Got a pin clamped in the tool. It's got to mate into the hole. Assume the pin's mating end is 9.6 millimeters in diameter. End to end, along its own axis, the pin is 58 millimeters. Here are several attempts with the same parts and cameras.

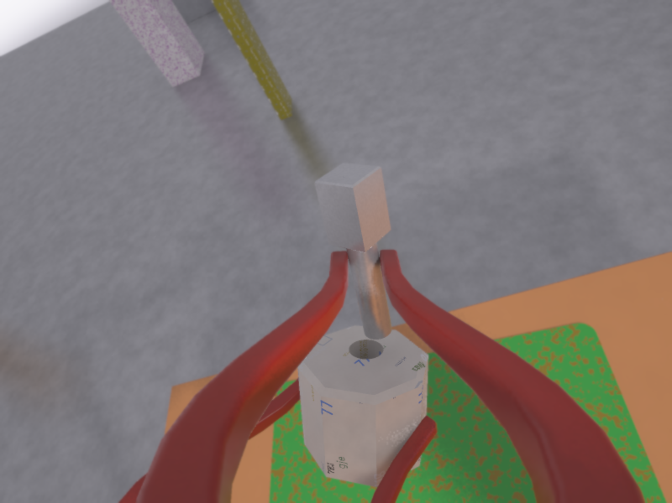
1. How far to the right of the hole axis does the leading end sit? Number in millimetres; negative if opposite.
4.1
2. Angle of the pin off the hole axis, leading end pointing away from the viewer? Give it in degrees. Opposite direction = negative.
8.5

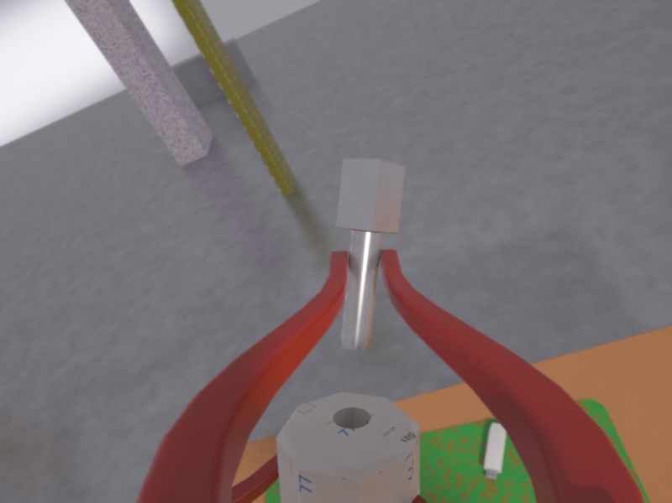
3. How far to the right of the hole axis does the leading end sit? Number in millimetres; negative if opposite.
1.7
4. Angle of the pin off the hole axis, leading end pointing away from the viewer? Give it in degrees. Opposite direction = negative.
-9.2

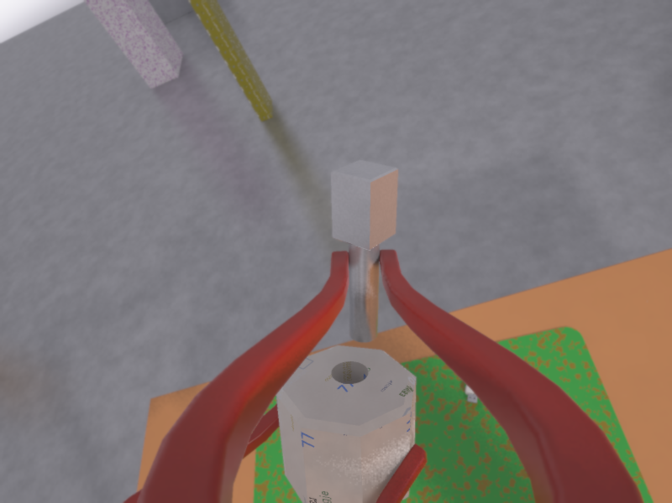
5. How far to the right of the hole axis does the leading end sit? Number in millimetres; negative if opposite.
4.9
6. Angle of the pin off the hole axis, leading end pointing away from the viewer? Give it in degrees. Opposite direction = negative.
5.1

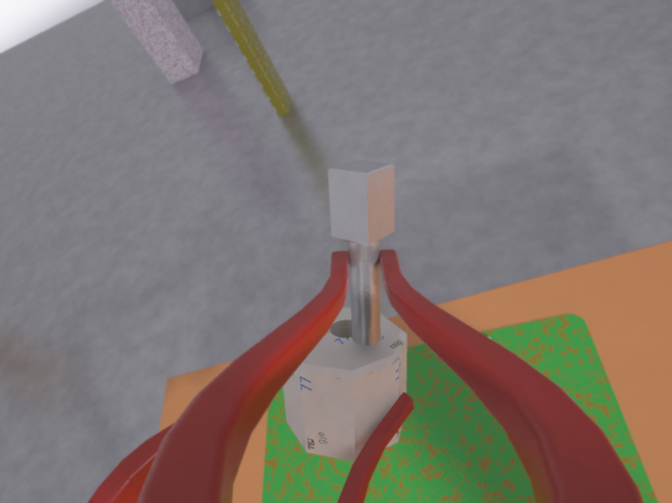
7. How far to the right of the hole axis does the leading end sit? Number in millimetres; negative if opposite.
6.8
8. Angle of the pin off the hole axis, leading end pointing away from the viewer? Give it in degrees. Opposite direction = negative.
-0.4

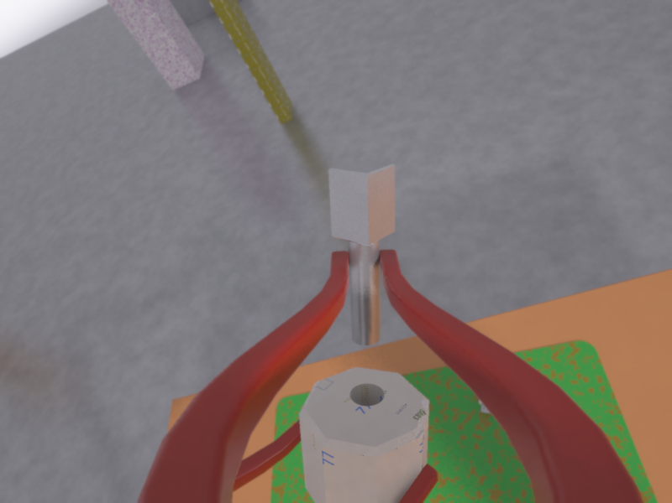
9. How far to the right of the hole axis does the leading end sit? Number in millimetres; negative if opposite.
0.0
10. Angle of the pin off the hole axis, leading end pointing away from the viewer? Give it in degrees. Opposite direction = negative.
0.0

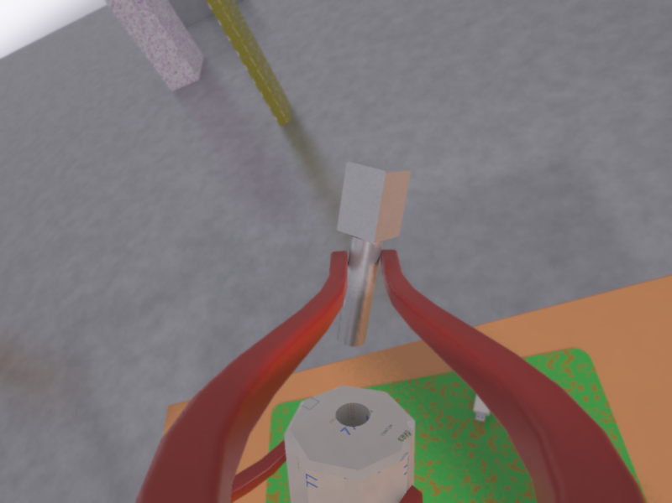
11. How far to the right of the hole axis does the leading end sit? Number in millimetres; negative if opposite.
0.2
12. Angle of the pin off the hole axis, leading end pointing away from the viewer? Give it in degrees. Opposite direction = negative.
-3.4

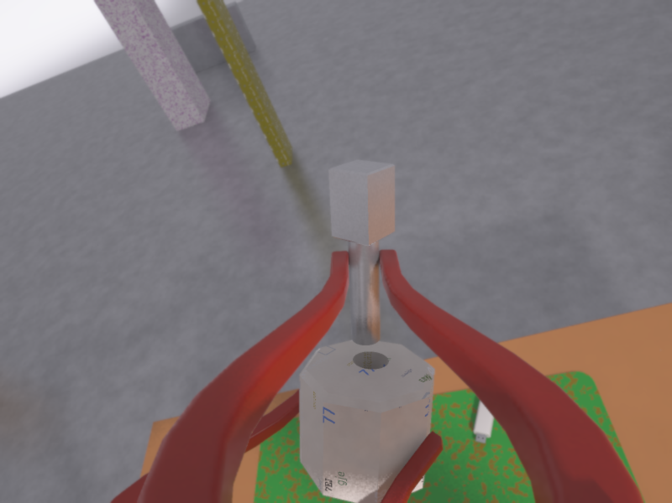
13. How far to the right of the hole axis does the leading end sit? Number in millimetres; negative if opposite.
-1.9
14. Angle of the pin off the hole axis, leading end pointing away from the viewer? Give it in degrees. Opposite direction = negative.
6.3

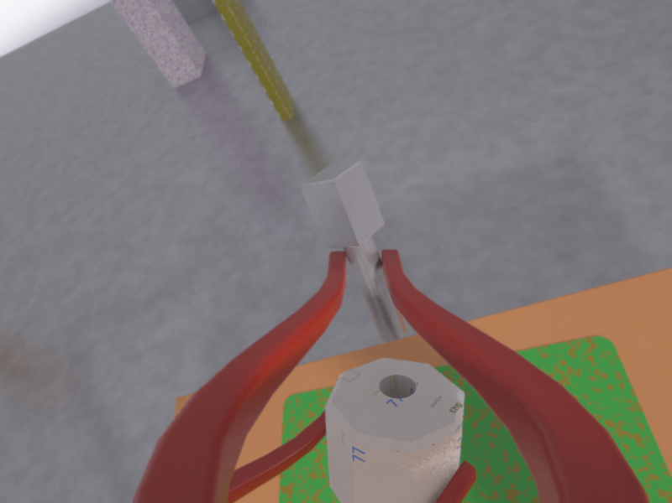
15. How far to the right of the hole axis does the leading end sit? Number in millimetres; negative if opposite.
-1.5
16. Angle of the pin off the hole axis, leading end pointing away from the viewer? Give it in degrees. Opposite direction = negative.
2.3
